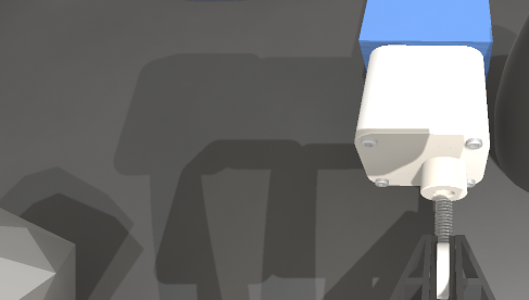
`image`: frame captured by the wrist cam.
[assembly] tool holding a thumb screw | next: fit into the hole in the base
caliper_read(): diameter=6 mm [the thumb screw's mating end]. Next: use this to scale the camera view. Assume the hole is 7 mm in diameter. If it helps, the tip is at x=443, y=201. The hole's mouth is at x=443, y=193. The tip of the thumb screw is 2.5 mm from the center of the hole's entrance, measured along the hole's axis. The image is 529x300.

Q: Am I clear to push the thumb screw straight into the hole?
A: Yes. It's lined up and straight, so push it straight in.
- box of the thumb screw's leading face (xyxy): [435, 198, 452, 204]
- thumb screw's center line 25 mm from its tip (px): x=442, y=288
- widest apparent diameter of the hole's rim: 20 px
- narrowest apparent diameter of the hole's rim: 7 px
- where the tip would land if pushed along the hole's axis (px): x=443, y=193
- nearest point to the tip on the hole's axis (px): x=443, y=201
